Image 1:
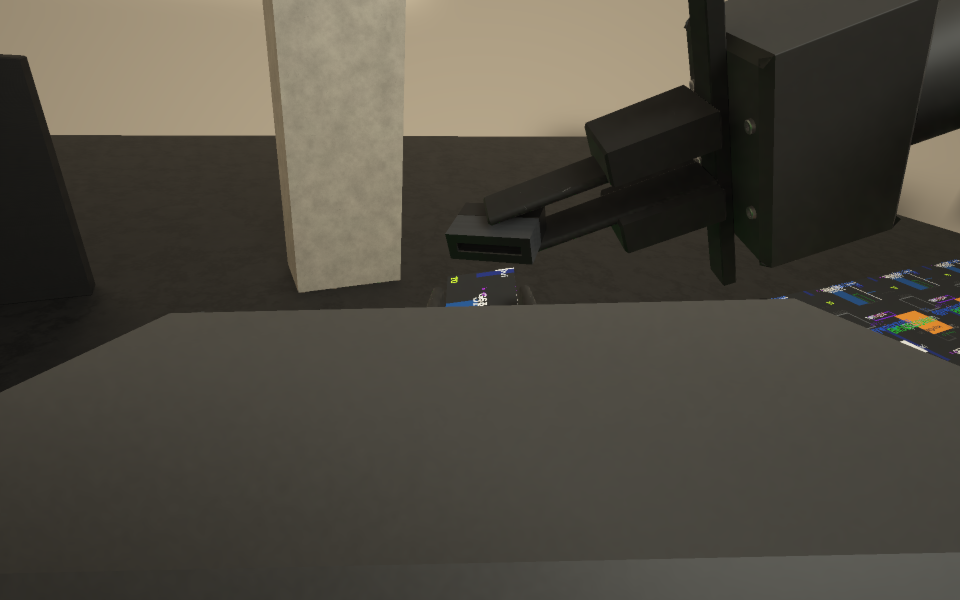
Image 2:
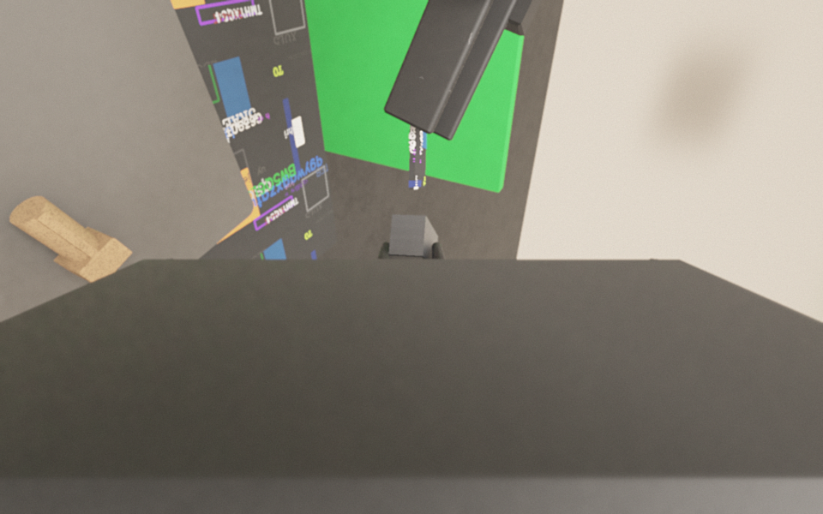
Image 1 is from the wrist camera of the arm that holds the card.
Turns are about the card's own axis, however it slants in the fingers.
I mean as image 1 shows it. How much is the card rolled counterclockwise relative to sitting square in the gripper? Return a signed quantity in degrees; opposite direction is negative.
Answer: 8.0
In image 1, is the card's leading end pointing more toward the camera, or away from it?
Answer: Away
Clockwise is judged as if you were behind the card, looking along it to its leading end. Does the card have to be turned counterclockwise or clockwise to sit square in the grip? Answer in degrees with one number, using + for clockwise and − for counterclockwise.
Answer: 8.0
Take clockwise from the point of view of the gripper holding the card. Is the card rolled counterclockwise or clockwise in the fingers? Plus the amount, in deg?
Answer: Counterclockwise, 8.0°
